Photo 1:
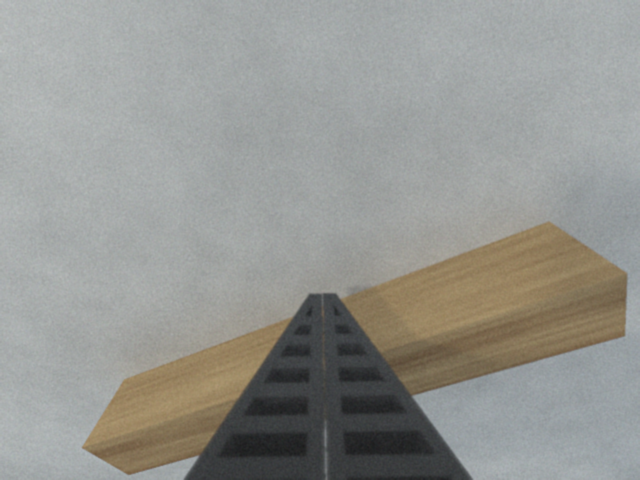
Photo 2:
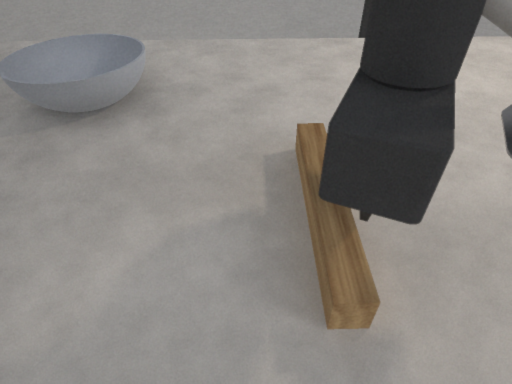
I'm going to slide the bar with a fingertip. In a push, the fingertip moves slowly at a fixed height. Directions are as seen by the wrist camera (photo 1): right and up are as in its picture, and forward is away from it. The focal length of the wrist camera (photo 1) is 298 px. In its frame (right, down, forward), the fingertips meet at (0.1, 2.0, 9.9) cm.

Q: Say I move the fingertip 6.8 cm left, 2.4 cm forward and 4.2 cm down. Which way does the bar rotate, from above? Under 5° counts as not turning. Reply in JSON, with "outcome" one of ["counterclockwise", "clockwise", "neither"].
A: {"outcome": "neither"}

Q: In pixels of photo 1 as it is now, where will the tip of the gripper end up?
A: (158, 390)

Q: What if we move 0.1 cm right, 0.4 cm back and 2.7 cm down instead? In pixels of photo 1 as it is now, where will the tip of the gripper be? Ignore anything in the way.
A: (325, 386)

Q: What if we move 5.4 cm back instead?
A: (325, 370)

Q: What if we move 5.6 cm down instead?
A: (323, 468)
